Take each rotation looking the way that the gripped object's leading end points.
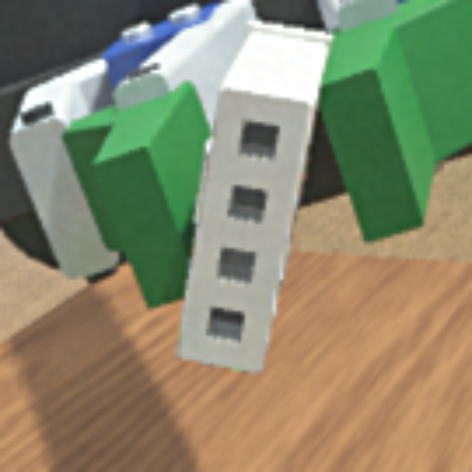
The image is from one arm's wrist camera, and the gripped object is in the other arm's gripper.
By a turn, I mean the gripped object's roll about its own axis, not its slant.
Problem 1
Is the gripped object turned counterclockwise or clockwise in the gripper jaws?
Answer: Counterclockwise

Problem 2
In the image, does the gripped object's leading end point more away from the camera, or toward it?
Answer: Toward
